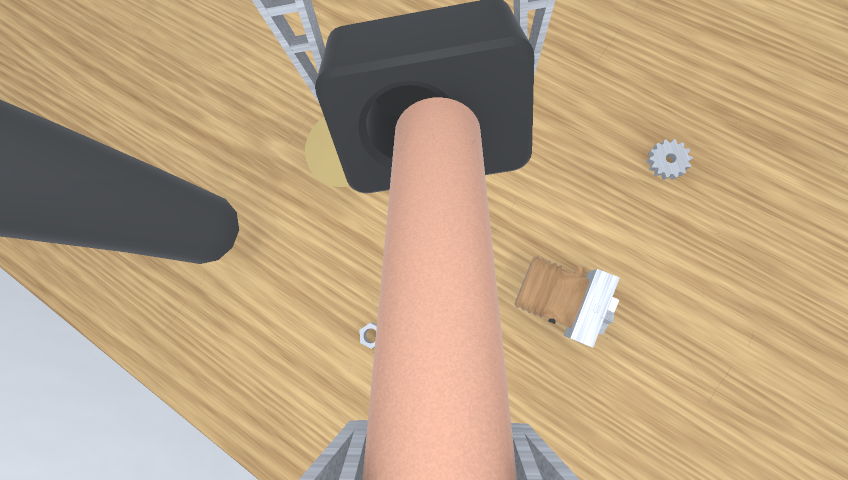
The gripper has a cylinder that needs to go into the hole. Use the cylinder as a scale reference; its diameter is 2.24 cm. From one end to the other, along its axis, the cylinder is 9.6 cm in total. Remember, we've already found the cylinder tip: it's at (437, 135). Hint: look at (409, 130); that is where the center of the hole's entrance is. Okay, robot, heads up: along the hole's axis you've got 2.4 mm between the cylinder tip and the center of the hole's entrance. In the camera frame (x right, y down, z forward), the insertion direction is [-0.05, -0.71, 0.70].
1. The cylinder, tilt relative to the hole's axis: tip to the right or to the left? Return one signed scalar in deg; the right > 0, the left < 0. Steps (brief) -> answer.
Tip at (437, 135)
50 mm back along its center line: (438, 298)
If it were straight, that would be at (457, 282)
The difference has a component of 20.2 px to the left
At about 5.37 px/mm, that's 20.2 / 5.37 = 3.8 mm
Its tail end leans asin(3.8 / 50) = 4° that way, so its tip points to the right
Answer: 4
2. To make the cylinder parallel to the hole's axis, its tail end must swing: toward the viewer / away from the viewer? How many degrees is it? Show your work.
If it were straight, the cylinder would be seen about 32° from end-on
It's seen about 37° from end-on
Its tail end leans 37 - 32 = 5° away from the viewer, so its tip points toward the viewer
Answer: 5° toward
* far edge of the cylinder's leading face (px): (439, 167)
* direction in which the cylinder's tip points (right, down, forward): [0.02, -0.78, 0.63]
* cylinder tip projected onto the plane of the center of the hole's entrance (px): (436, 130)
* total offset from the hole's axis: 7.2 mm
